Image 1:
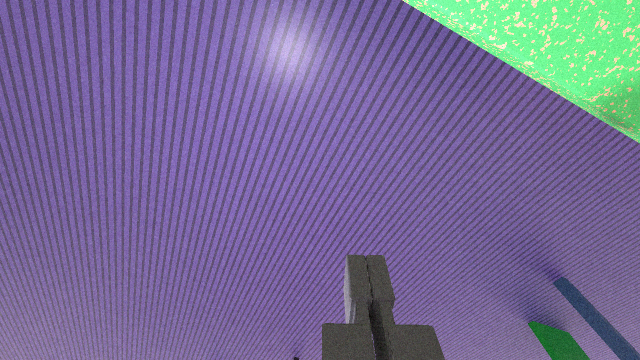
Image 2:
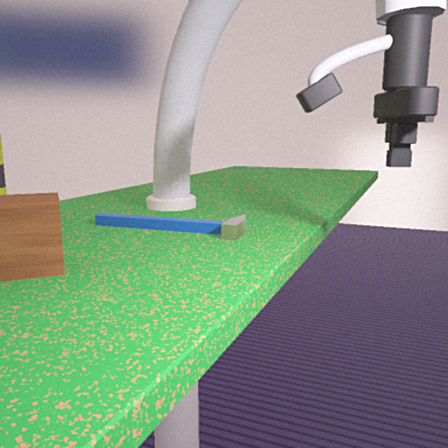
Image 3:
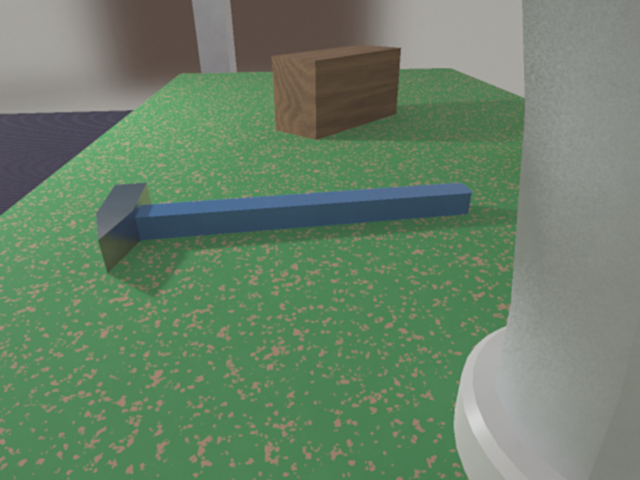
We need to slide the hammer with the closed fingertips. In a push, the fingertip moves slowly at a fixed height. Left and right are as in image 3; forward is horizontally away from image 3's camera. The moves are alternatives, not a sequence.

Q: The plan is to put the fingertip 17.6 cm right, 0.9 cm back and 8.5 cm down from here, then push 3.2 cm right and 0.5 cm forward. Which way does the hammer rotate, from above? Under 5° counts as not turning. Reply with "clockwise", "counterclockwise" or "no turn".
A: no turn

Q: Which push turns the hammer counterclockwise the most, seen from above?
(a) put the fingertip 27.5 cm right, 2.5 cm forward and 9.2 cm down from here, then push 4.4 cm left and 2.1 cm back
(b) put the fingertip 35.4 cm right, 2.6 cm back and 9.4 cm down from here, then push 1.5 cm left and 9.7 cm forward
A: (b)

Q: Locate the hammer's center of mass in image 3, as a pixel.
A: [153, 216]

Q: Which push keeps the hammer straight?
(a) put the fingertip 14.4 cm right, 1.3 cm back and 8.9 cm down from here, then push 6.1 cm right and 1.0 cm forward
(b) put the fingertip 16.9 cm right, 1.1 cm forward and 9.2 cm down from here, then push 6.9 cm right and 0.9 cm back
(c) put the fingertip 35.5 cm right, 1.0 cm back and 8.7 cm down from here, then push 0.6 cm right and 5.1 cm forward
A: (a)

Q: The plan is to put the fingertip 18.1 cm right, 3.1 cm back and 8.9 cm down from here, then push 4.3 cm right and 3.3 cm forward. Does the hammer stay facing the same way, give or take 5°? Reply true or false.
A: true
